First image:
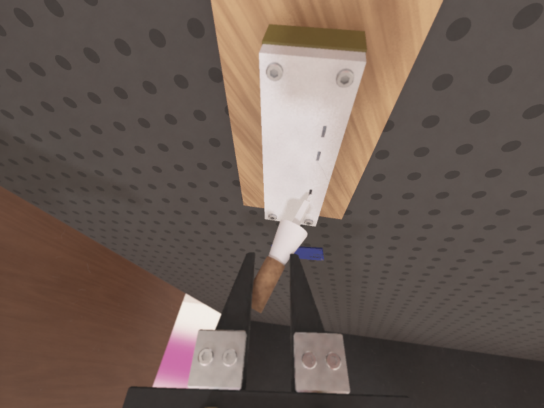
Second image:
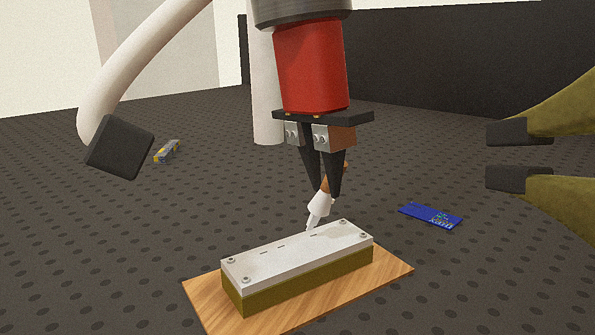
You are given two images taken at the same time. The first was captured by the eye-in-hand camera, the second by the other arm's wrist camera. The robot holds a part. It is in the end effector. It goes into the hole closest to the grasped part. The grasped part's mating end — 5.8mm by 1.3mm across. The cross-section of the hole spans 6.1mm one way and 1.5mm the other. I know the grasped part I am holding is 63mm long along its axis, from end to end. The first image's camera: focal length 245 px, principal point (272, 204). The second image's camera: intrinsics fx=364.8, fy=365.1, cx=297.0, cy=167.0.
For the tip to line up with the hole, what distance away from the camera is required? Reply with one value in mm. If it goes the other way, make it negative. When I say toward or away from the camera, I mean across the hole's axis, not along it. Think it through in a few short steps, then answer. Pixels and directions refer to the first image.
The first image: tip at (310, 196), hole at (310, 192)
The second image: tip at (309, 229), hole at (313, 235)
Let g be the gap along the axis, d the offset away from the first image's camera, and s the offset to the right in the first image
s ≈ 0.3 mm
In the first image it looks 2.2 mm out along the axis: 0.79 g + 0.62 d = 2.2
In the second image it looks -3.4 mm across the axis (right is positive): 0.78 d - 0.63 s = -3.4
Solving: g = 6.0 mm, d = -4.1 mm
Final answer: 4.1

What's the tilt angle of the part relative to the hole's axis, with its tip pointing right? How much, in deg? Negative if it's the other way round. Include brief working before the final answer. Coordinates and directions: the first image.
Tip at (310, 196)
50 mm back along its center line: (265, 281)
If it were straight, that would be at (301, 290)
The difference has a component of 38.3 px left
At about 2.23 px/mm, that's 38.3 / 2.23 = 17.2 mm
Its rear end leans asin(17.2 / 50) = 20° that way, so its tip points right
Final answer: 20

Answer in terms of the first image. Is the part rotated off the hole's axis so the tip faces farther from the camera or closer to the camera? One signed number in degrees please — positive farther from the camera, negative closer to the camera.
-9
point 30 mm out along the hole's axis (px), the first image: (305, 239)
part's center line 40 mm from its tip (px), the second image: (327, 188)
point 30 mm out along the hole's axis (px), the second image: (313, 199)
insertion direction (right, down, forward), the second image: [0.01, 0.94, 0.35]
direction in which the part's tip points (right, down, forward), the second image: [-0.32, 0.80, 0.50]
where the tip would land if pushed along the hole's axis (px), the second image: (309, 236)
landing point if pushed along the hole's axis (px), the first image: (311, 188)

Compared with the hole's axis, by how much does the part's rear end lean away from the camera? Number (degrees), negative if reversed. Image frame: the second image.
-11

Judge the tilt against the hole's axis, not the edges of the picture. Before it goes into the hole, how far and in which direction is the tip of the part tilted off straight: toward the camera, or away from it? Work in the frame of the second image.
11° away from the camera

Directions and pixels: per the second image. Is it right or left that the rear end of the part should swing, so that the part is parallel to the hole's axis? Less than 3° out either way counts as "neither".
left

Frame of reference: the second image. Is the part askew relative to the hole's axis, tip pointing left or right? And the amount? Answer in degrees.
left, 19°
